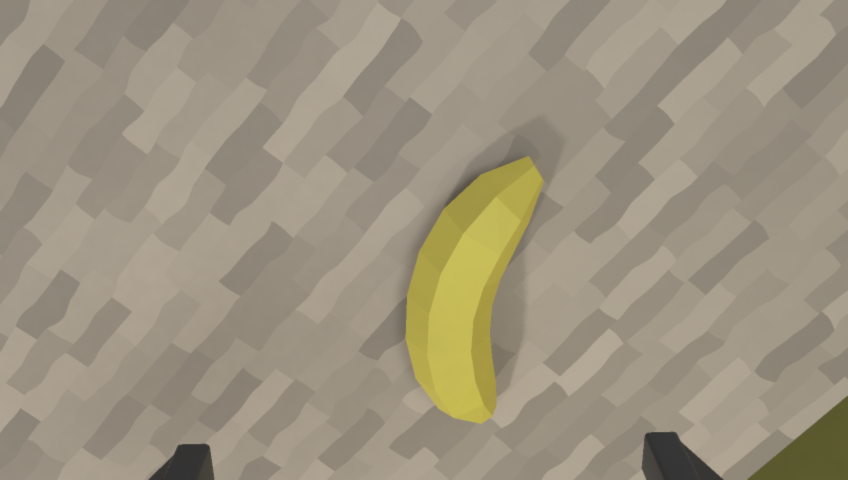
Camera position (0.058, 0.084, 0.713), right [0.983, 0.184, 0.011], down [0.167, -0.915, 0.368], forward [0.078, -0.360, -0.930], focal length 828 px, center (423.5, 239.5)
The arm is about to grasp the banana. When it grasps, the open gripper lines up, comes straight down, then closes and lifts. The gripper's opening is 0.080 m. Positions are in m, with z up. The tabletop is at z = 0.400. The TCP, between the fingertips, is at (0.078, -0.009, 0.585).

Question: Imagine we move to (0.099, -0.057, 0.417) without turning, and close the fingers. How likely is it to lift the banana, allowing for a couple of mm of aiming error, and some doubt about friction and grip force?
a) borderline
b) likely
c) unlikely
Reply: a

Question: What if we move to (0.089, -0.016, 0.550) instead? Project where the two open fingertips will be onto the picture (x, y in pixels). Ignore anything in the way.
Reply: (291, 402) and (641, 393)

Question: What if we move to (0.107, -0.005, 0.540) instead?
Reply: (378, 352) and (715, 344)
